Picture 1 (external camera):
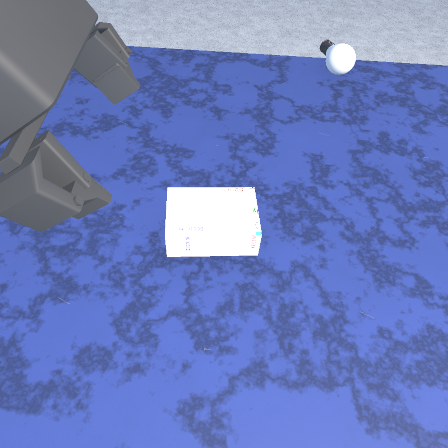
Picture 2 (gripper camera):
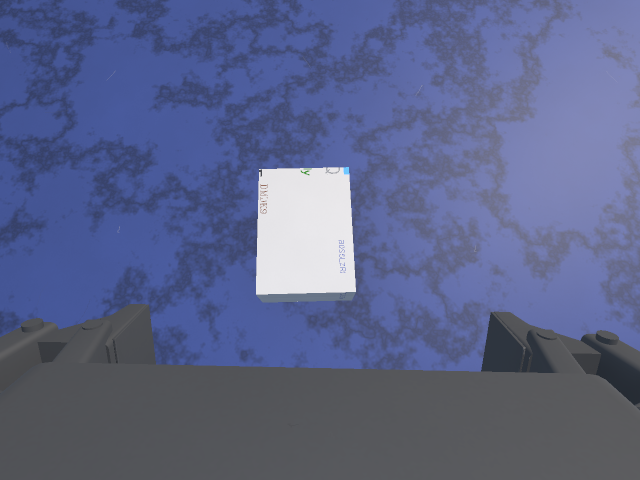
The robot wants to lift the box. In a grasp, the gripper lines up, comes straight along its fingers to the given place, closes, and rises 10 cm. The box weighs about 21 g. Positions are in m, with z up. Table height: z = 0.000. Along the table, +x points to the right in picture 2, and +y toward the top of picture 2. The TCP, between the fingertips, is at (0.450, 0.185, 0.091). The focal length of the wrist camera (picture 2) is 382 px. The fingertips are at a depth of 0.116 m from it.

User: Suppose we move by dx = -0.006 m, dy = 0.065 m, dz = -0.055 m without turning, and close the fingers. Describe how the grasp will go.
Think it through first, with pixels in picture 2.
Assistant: Open fingertips: (203, 210) and (408, 214)
Their height above the table: 0.036 m
Way in: clear.
Between the pads: nothing. They close 0.006 m short of it.
Answer: The fingers miss it, and close on air.
